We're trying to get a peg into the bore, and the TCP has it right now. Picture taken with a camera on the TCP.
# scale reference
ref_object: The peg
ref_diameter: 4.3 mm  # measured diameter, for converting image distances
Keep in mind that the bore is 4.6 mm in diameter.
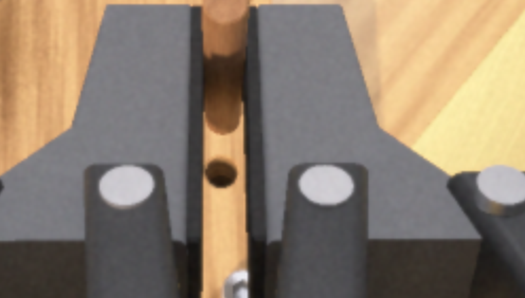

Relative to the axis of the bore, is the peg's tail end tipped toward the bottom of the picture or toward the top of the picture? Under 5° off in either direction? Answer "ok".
ok
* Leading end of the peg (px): (222, 118)
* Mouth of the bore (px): (221, 172)
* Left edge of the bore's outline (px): (205, 171)
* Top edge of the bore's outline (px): (221, 156)
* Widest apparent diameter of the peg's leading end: 36 px
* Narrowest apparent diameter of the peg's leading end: 34 px
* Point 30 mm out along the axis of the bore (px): (223, 111)
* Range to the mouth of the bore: 16.7 cm
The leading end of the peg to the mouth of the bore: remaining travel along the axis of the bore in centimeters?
Can't tell exactly from nearly end-on: about 2.20 to 4.00 cm. A look from the side would help.
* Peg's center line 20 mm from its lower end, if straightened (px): (224, 64)
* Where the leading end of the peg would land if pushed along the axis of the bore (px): (221, 172)
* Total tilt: 0°
